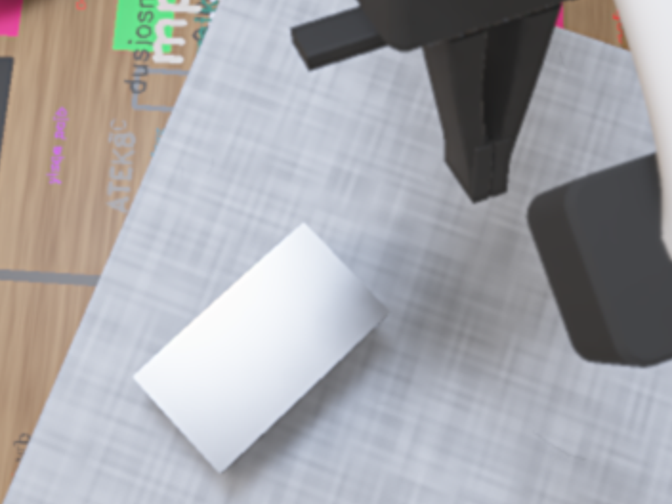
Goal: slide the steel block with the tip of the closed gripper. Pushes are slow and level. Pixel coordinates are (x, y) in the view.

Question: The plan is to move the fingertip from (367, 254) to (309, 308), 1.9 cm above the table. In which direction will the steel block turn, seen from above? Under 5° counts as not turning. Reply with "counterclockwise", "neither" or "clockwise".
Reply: neither
